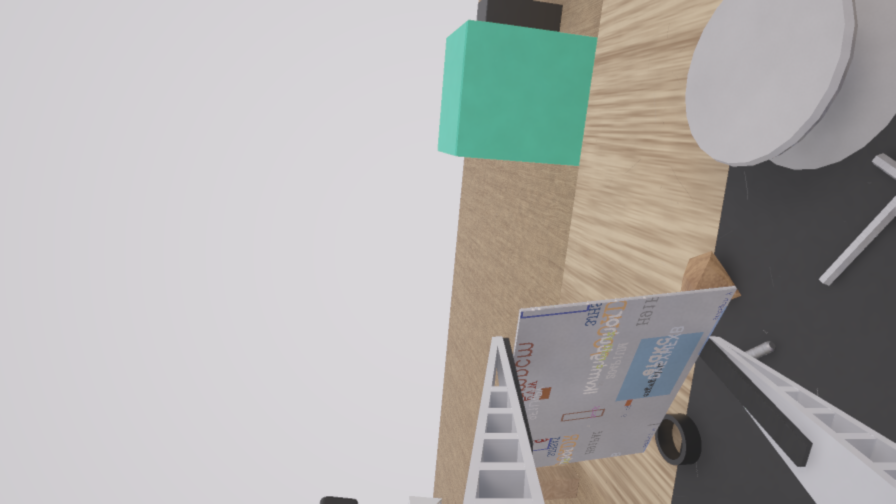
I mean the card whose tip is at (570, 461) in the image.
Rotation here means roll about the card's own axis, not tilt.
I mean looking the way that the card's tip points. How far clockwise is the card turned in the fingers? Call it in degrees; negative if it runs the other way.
-8
